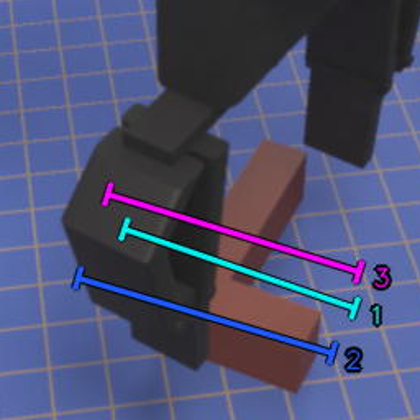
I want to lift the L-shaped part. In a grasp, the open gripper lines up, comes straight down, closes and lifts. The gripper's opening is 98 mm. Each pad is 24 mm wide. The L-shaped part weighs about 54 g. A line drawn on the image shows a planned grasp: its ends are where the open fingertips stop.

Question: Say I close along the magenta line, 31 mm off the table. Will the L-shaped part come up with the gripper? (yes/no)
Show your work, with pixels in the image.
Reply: Open fingertips: (107, 194) and (358, 271)
Way in: clear.
Between the pads: nothing. They close 6 mm short of it.
Answer: no
